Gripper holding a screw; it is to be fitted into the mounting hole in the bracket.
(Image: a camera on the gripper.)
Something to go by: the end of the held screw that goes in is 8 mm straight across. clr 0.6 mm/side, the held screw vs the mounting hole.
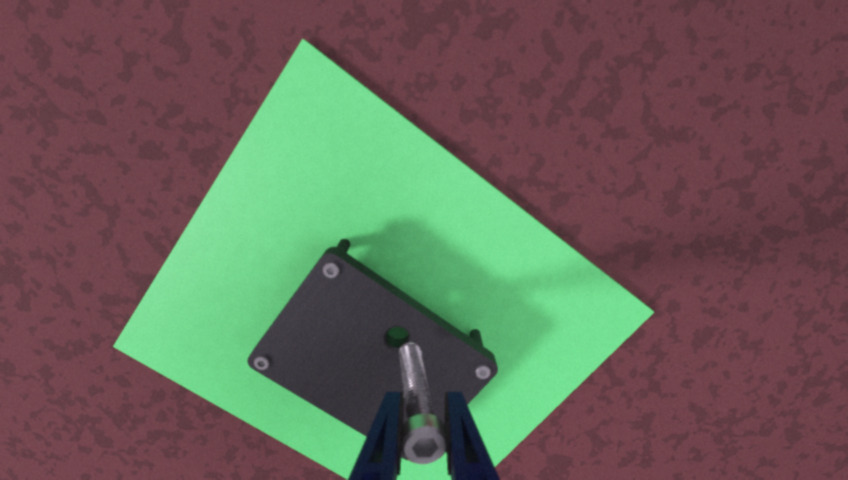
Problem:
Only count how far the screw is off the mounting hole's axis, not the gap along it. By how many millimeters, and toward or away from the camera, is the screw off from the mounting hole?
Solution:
2.2 mm toward the camera.
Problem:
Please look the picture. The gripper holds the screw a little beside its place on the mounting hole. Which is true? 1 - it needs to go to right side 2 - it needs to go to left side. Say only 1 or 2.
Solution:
2
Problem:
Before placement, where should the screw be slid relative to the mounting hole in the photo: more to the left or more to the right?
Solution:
It should be slid more to the left.
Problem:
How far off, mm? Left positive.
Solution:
-5.0 mm
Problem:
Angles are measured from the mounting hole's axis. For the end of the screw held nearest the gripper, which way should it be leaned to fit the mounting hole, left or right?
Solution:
left
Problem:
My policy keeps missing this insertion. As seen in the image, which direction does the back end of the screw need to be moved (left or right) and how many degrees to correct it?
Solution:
Left, 7 degrees
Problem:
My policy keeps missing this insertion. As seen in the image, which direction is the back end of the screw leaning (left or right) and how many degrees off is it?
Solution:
Right, 7 degrees
